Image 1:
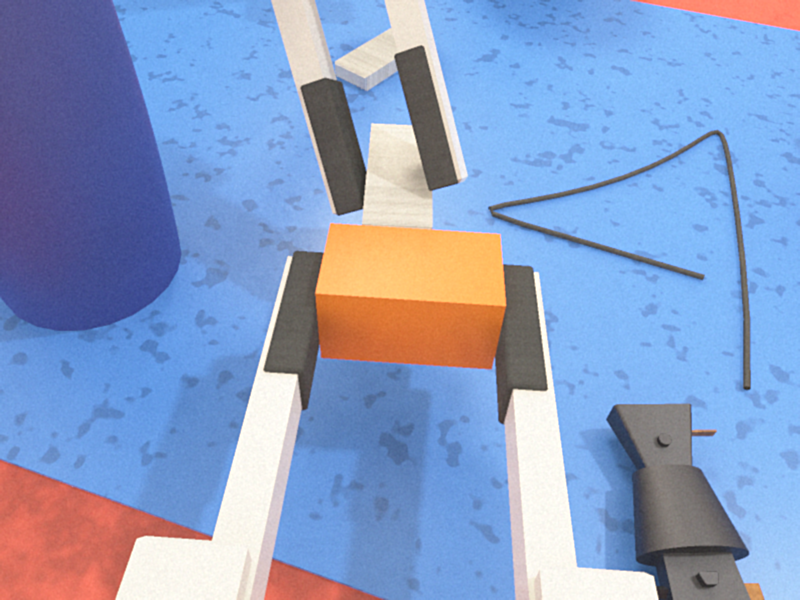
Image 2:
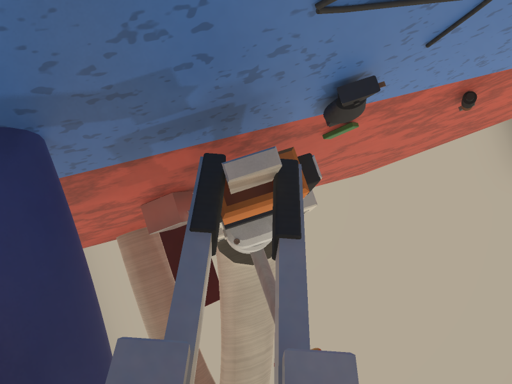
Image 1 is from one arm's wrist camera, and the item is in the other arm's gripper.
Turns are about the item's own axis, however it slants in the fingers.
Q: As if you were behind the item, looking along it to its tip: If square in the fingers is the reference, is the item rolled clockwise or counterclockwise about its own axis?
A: counterclockwise
